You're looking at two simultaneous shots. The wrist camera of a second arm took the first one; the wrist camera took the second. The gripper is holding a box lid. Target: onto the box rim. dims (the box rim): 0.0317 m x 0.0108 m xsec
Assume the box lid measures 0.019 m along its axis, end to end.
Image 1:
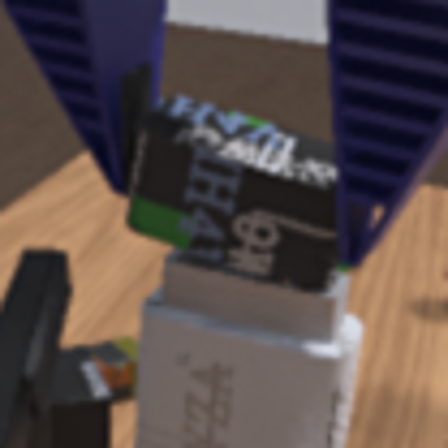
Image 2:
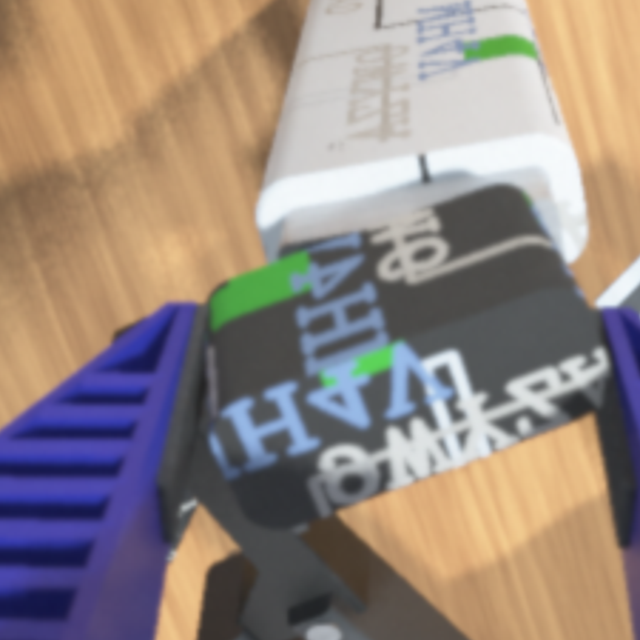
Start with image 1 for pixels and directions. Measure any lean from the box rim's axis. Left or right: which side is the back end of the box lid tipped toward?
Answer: Right

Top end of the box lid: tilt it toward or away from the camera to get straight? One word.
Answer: away

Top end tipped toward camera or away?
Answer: toward

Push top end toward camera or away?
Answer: away

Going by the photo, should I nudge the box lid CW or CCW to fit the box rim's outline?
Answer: Nudge it 5.8° CW.

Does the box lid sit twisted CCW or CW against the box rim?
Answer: It sits twisted 5.8° CCW.

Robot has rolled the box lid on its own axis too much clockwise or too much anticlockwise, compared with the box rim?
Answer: anticlockwise

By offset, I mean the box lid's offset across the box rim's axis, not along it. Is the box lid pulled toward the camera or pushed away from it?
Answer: pushed

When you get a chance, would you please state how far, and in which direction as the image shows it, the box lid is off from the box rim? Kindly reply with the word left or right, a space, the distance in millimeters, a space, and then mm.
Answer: left 4.5 mm

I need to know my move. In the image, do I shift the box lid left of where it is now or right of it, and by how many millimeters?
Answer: Right of it, 4.5 mm

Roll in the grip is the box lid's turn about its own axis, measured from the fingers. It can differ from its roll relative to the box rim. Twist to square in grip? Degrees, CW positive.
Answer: +16.9°

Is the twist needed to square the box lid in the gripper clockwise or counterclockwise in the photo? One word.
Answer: clockwise
